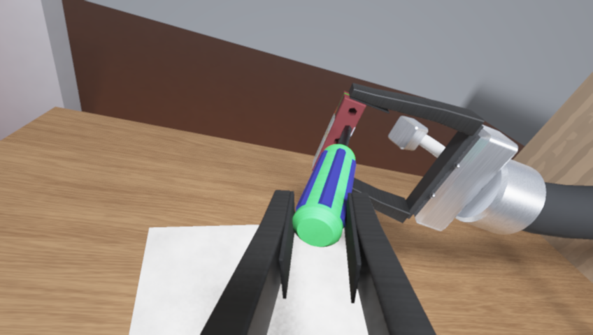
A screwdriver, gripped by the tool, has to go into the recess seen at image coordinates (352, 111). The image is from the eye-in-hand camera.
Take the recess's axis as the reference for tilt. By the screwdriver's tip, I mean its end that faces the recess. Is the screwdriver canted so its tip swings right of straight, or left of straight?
Right
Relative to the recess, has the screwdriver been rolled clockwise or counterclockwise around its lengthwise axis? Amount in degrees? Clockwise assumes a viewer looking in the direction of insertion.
Can't tell exactly from this view: somewhere between 18° clockwise and 10° counterclockwise. A closer look or another angle would help.
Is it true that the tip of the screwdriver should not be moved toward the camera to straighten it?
No
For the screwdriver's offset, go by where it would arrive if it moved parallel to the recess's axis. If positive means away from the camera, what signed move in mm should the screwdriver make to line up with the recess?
-9.2 mm
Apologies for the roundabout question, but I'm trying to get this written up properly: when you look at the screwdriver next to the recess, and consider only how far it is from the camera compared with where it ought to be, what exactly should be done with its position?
Move it closer to the camera
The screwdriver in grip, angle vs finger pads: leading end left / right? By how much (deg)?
11° right
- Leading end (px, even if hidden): x=347, y=128
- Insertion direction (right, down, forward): [0.13, -0.51, 0.85]
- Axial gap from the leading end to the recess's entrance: 10.8 mm
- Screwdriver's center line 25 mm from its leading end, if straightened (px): x=349, y=142
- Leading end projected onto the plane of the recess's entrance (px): x=347, y=123
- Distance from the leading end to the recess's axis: 10.5 mm
